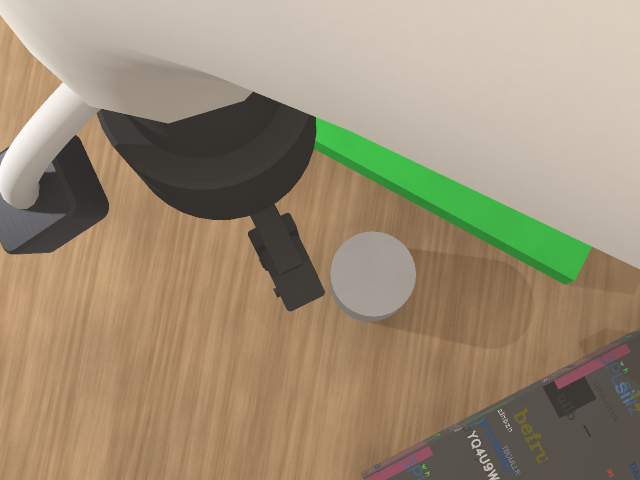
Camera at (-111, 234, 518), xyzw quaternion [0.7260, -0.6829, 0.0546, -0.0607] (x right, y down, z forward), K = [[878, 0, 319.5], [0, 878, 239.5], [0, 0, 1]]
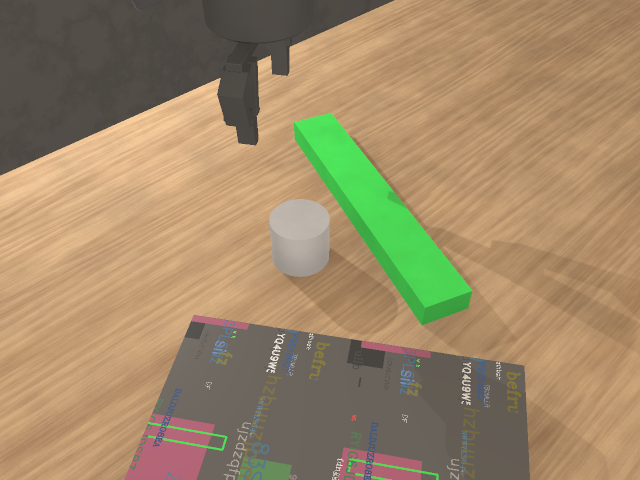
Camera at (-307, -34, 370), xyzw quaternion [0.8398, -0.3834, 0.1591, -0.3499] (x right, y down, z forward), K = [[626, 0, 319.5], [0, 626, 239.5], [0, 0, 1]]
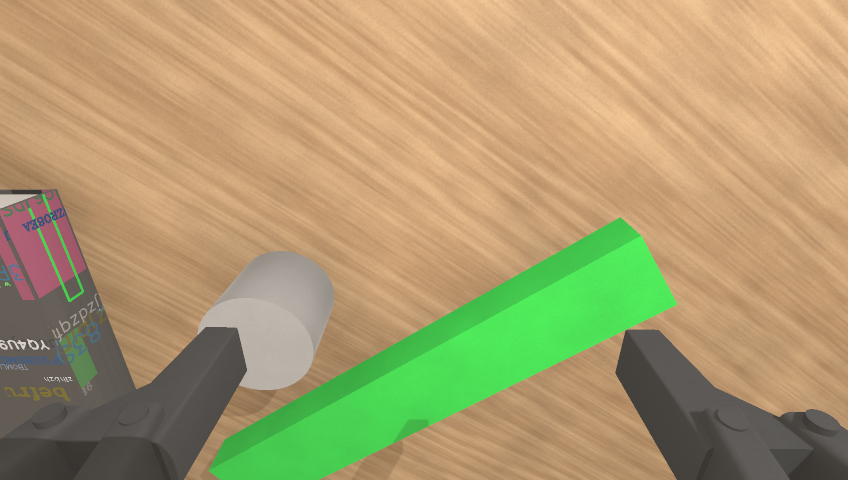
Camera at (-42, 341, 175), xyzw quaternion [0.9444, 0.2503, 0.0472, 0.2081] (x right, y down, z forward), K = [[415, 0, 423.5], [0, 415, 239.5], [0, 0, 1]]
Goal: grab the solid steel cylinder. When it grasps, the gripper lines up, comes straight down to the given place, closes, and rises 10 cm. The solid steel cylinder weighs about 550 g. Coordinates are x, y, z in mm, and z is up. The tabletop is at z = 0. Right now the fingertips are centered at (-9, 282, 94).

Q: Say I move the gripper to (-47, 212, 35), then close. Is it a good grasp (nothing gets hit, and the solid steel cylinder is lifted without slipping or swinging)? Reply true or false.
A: true

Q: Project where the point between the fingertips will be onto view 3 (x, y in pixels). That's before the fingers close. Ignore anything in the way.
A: (268, 337)

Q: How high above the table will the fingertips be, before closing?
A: 35 mm
